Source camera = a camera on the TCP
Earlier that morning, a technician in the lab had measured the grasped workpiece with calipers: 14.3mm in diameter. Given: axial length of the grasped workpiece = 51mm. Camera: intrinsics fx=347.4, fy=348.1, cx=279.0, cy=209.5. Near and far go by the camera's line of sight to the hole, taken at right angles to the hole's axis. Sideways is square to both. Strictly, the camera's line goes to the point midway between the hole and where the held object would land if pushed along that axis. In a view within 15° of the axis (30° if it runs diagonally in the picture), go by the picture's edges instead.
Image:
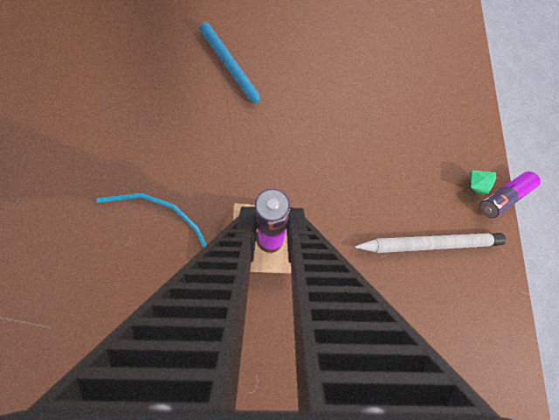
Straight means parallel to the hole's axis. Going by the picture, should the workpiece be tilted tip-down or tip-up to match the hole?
tip-up
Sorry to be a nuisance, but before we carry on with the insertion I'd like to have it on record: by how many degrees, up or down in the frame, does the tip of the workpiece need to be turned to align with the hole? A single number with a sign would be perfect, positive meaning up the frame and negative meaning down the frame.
+13°
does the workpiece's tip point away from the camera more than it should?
yes
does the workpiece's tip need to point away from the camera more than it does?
no
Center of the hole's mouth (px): [269, 238]
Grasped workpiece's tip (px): [271, 236]
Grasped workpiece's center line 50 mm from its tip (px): [272, 204]
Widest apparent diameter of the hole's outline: 28 px
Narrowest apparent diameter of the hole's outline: 27 px
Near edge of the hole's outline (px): [257, 245]
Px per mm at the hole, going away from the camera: 1.7
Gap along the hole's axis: 0.42 cm
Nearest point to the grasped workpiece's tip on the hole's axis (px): [271, 237]
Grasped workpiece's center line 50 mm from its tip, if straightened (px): [301, 220]
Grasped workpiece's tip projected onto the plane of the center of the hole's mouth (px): [269, 237]
